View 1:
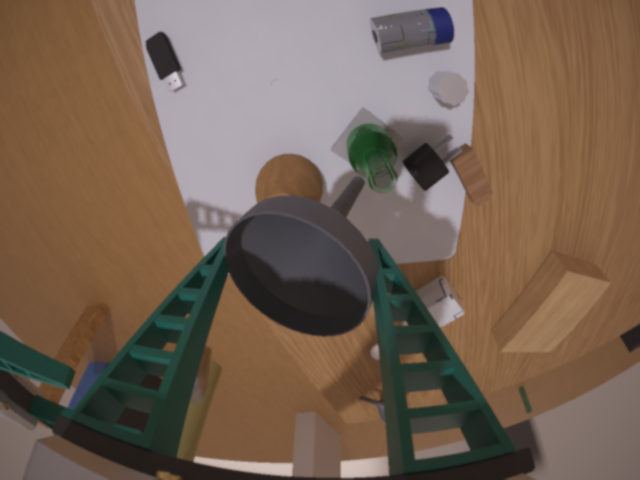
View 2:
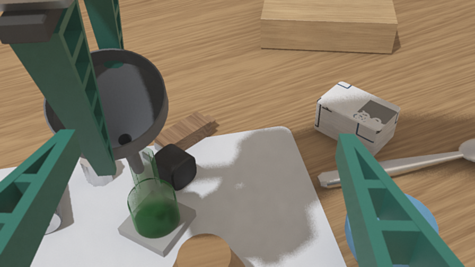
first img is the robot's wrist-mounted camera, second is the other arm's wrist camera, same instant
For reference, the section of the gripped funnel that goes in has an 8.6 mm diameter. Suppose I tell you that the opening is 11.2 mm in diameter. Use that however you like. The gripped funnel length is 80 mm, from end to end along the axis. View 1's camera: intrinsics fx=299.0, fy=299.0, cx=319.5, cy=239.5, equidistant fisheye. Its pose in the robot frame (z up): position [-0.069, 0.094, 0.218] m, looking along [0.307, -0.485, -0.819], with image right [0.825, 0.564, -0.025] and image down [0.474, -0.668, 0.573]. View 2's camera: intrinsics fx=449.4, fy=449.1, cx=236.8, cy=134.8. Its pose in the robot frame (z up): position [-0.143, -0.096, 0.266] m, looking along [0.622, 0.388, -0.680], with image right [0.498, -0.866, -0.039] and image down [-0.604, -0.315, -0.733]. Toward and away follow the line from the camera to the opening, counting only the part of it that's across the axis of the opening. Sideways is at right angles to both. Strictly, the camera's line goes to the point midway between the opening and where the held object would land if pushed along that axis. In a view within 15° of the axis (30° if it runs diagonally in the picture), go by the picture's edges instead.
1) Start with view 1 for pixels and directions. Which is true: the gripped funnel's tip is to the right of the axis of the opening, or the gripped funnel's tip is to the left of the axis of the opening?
left
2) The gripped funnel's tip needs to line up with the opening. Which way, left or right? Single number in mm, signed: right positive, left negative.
13.0
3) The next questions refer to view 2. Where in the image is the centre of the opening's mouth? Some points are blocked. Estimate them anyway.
(140,156)
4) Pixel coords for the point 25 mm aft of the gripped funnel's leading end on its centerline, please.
(130,150)
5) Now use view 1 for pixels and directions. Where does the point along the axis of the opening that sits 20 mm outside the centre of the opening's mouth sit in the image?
(389,196)
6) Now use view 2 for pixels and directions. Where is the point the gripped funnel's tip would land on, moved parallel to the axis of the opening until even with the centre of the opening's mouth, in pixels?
(139,172)
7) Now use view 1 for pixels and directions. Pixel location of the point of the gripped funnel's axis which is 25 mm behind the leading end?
(344,203)
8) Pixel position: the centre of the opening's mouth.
(383,179)
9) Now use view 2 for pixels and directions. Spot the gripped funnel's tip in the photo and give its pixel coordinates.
(138,168)
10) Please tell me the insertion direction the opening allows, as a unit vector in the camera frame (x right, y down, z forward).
[0.04, 0.73, 0.68]
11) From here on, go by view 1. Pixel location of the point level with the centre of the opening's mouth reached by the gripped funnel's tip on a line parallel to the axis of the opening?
(358,180)
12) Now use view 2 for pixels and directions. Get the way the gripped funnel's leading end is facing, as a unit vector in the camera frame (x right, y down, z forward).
[-0.02, 0.46, 0.89]
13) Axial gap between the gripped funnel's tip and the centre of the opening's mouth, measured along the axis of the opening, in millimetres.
2.9 mm
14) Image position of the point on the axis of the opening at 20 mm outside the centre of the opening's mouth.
(134,132)
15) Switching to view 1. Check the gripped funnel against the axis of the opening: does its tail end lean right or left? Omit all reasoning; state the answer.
left
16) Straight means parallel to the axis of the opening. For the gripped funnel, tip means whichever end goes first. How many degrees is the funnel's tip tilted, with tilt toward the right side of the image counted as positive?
19°
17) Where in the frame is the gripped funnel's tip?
(358,182)
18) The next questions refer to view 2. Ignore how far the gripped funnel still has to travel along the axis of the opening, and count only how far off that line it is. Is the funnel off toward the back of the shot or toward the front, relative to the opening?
Toward the front
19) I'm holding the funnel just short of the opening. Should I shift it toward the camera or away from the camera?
I should shift it away from the camera.
